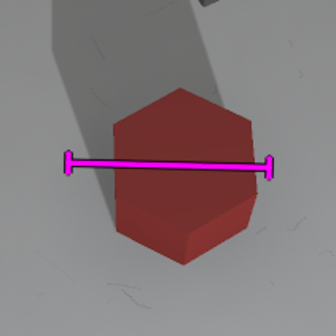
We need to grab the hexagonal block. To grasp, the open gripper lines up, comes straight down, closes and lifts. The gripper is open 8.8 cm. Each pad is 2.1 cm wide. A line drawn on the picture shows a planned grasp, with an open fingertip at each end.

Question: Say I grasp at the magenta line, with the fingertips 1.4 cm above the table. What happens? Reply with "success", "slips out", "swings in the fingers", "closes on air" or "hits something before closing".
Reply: success
